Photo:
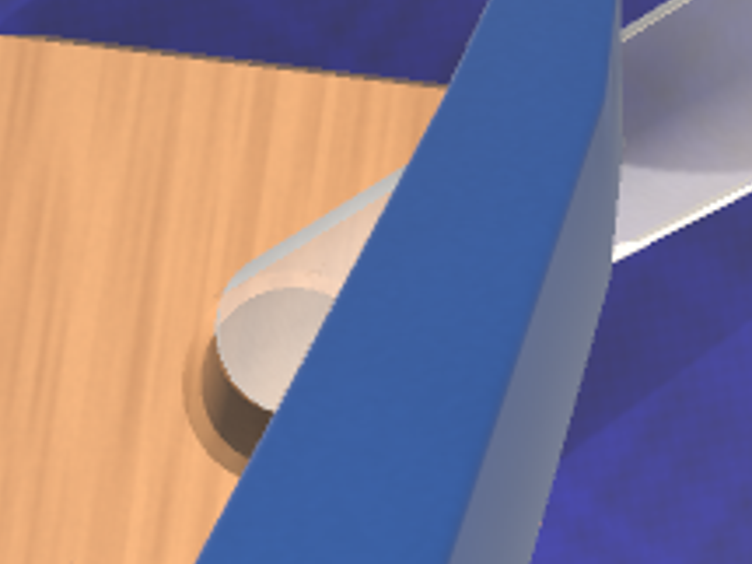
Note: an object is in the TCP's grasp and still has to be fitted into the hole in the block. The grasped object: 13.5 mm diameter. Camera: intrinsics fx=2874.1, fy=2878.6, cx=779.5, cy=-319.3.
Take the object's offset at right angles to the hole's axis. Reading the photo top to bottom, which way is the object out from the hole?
Toward the top
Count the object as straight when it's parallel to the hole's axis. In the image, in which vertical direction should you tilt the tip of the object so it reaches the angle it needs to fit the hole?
Up
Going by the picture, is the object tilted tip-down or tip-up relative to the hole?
tip-down
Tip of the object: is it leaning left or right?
Left.
